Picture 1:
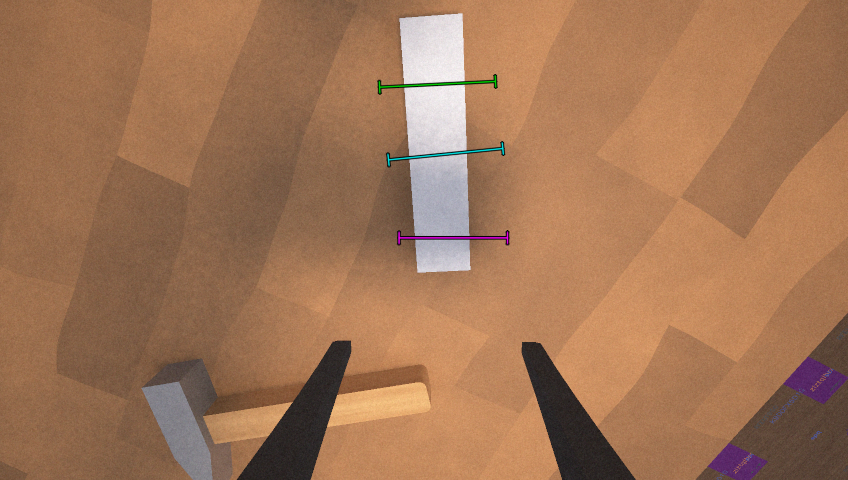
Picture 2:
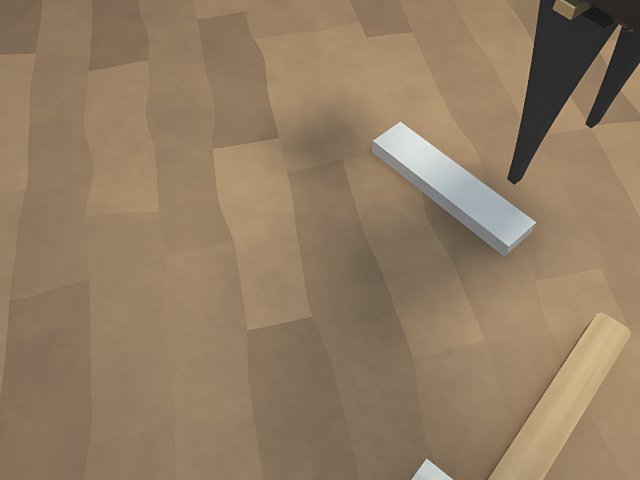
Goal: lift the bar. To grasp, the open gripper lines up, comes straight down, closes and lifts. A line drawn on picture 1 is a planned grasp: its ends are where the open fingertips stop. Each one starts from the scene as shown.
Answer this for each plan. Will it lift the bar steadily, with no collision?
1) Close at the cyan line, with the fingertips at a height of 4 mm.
Yes.
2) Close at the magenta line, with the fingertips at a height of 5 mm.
Yes.
